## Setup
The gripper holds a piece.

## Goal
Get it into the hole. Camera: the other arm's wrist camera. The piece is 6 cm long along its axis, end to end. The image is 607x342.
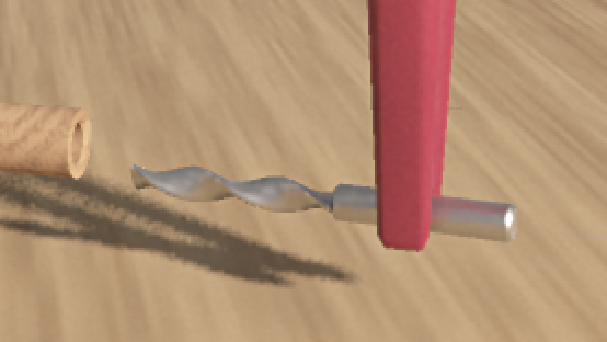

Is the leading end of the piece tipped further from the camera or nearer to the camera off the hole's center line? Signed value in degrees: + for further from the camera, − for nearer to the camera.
7
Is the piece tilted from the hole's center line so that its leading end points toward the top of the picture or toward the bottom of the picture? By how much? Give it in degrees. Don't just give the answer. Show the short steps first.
Leading end at (135, 176)
50 mm back along its center line: (448, 215)
If it were straight, that would be at (457, 206)
The difference has a component of 9.4 px toward the bottom of the picture
At about 6.9 px/mm, that's 9.4 / 6.9 = 1.4 mm
Its rear end leans asin(1.4 / 50) = 2° that way, so its leading end points toward the top of the picture
So: 2° up
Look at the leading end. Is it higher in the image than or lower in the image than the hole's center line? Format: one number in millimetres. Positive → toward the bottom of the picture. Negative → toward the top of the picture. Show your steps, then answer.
Leading end at (135, 176), hole at (79, 143)
Gap along the axis ≈ 11.6 mm
Pushed straight in, it lands at (66, 170)
Its miss has a component of 27.7 px toward the bottom of the picture
Scale that way ≈ 6.31 px/mm
Offset = 27.7 / 6.31 = 4.4 mm
So: 4.4
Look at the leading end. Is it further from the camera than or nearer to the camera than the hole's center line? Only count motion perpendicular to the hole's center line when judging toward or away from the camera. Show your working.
Leading end at (135, 176), hole at (79, 143)
Gap along the axis ≈ 11.6 mm
Pushed straight in, it lands at (66, 170)
Its miss has a component of 10.9 px nearer to the camera
Scale that way ≈ 2.09 px/mm
Offset = 10.9 / 2.09 = 5.2 mm
So: Nearer
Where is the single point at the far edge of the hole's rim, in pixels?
(86, 144)
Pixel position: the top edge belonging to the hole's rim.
(81, 123)
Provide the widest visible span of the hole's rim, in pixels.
41
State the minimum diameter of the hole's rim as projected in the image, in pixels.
13
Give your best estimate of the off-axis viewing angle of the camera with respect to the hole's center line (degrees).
71
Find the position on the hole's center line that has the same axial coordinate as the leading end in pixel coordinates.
(148, 149)
